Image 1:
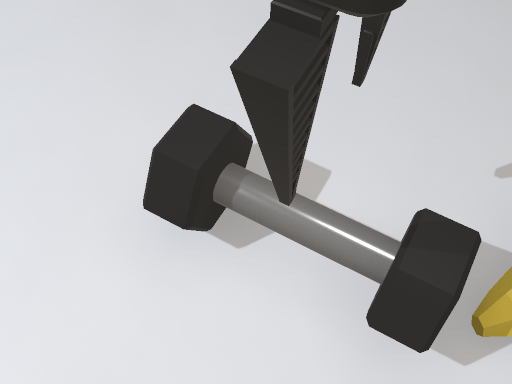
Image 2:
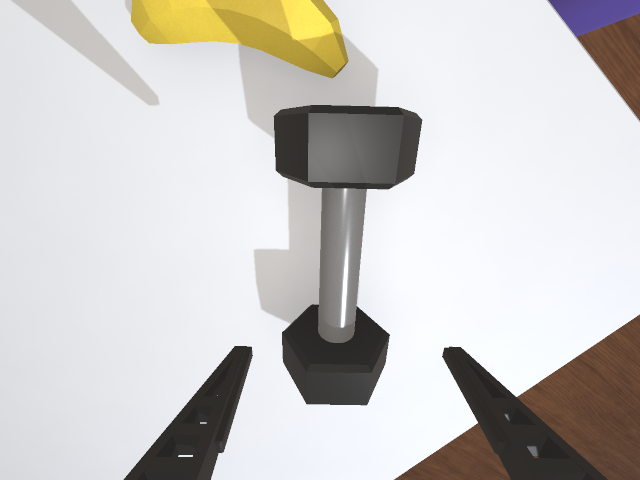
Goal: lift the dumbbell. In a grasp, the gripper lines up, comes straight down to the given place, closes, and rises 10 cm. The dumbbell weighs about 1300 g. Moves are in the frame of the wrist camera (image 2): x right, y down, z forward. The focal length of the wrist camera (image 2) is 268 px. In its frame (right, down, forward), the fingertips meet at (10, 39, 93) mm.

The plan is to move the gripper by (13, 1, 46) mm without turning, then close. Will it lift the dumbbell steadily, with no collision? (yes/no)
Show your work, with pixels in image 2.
Open fingertips: (300, 316) and (427, 316)
Their height above the table: 60 mm
Way in: clear.
Between the pads: nothing. They close 17 mm short of it.
Answer: no

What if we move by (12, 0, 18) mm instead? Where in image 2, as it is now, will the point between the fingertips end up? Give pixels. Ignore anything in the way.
(371, 333)

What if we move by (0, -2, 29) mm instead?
(341, 320)
